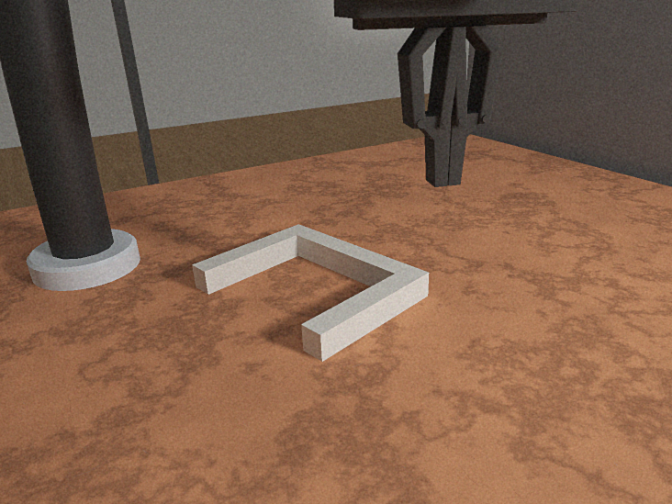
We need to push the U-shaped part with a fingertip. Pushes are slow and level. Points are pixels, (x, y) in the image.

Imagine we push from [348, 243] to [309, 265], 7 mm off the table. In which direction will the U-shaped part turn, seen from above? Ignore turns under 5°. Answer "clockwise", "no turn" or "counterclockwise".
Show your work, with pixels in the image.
In the image, it goes mostly left.
The center of mass is at [322, 273].
The push's line passes above the center of mass.
Pushing left, above the center of mass, turns it counterclockwise.
Answer: counterclockwise
